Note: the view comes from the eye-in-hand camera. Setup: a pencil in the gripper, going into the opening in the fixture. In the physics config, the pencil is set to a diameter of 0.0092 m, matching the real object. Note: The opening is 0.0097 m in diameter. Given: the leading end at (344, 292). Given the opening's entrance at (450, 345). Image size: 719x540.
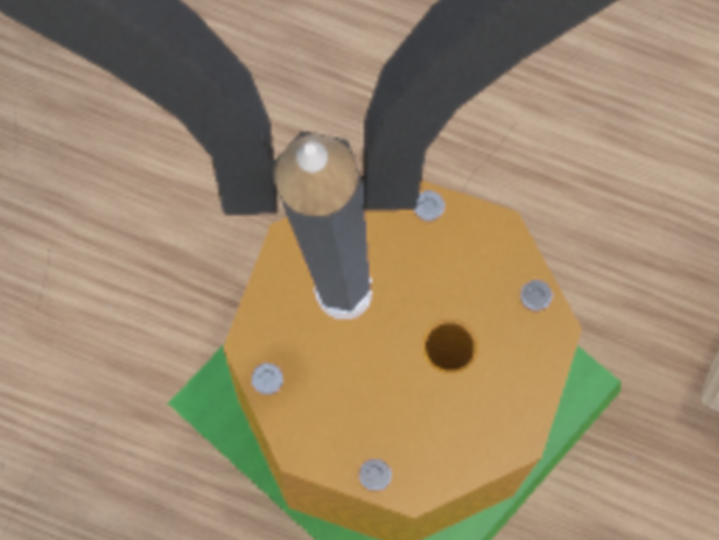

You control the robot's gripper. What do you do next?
Swing the pencil's back end 10° toward the top of the picture, pivoting on its leading end. Shift the pencil 21 mm to the right and 2 mm toward the top of the picture. Then push it straight in.
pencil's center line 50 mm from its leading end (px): (335, 255)
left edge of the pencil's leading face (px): (323, 293)
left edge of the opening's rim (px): (425, 346)
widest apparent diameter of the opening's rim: 50 px
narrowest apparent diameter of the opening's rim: 47 px
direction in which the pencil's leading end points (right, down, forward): [0.05, 0.11, 0.99]

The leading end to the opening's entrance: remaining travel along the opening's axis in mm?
Hard to tell from nearly end-on: about 21 to 52 mm. A side view would help.
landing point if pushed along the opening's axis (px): (343, 356)
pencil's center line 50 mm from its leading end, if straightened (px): (346, 190)
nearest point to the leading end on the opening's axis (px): (469, 280)
